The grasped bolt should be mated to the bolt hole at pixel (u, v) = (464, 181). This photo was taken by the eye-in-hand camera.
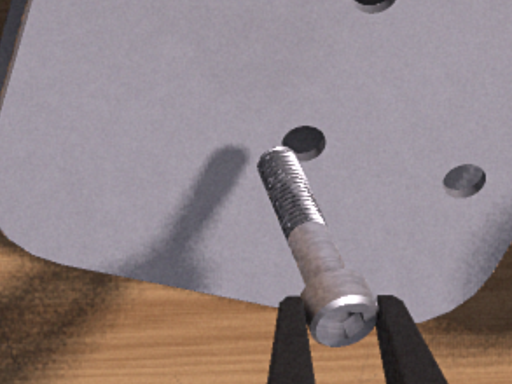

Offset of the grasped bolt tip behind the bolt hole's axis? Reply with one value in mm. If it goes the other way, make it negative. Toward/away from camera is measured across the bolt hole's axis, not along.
-18

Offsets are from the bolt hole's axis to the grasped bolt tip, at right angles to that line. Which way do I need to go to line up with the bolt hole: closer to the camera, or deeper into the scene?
Deeper into the scene.

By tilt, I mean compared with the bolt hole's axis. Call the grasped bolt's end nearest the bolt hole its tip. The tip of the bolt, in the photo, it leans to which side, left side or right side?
left

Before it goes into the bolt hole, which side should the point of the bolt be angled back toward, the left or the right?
It should be angled back toward the right.

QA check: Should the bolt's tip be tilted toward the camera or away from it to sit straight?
The tip should be tilted 5° away from the camera.

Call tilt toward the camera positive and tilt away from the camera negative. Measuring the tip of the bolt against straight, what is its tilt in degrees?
+5°

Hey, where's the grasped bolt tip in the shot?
(276, 161)

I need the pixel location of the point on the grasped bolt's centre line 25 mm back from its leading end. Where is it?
(339, 308)

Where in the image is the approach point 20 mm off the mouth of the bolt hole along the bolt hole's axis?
(498, 284)

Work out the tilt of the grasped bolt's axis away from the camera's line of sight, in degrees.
43 degrees

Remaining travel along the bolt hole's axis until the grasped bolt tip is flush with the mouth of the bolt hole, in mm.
9 mm

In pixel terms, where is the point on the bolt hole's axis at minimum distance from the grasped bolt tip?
(478, 225)

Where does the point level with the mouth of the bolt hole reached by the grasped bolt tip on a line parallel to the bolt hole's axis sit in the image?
(268, 117)

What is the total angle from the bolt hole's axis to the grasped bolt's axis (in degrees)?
10 degrees
